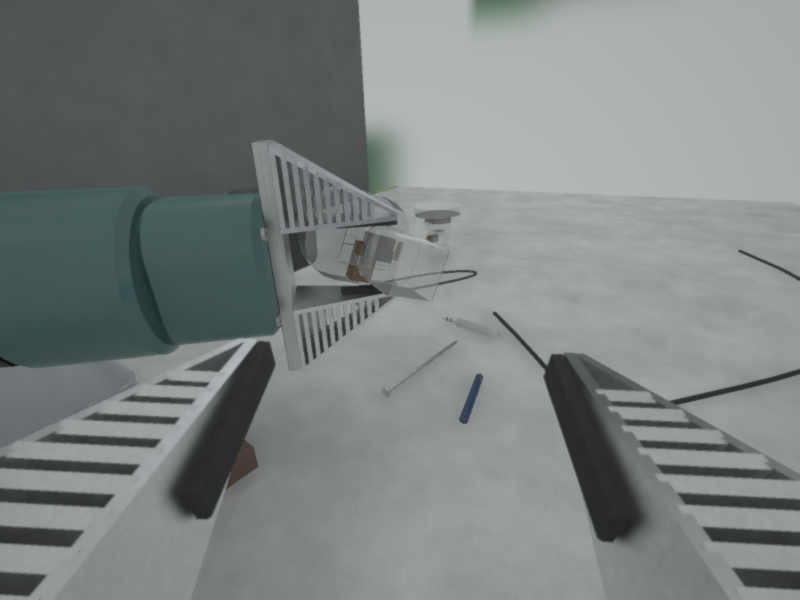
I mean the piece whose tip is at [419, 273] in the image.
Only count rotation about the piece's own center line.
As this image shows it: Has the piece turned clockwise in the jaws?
Yes
